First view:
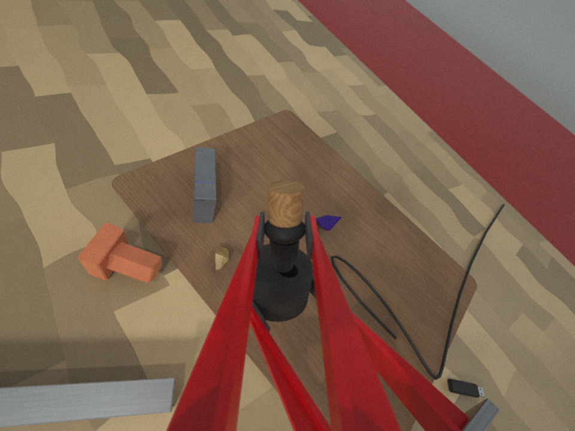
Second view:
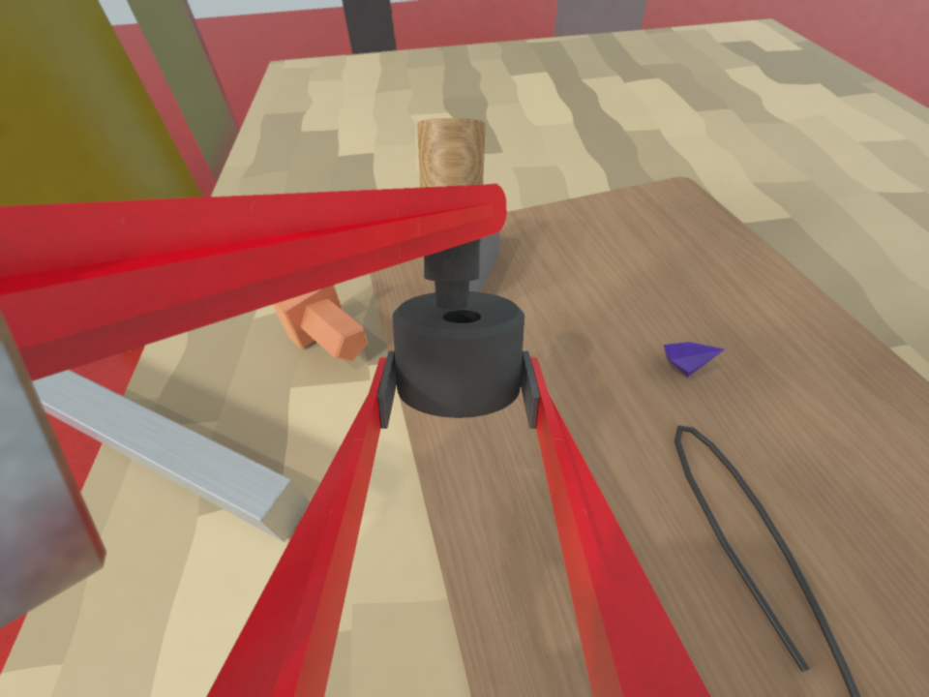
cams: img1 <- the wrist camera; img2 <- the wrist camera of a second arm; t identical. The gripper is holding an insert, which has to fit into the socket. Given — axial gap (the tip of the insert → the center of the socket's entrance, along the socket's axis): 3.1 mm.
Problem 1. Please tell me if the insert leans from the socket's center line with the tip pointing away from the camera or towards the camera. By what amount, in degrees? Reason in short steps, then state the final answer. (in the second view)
If it were straight, the insert would be seen about 72° from end-on
It's seen about 78° from end-on
Its back end leans 78 - 72 = 6° away from the camera, so its tip points towards the camera
=> Towards, 6°
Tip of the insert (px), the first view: [283, 266]
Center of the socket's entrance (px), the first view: [288, 270]
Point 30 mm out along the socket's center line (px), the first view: [293, 227]
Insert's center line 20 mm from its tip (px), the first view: [284, 236]
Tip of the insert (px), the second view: [452, 305]
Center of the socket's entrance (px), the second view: [461, 316]
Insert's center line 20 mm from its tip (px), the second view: [451, 235]
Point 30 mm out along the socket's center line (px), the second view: [462, 210]
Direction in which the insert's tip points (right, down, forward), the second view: [0.00, 0.95, 0.31]
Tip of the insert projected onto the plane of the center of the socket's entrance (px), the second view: [452, 315]
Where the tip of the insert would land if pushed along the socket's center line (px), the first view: [283, 270]
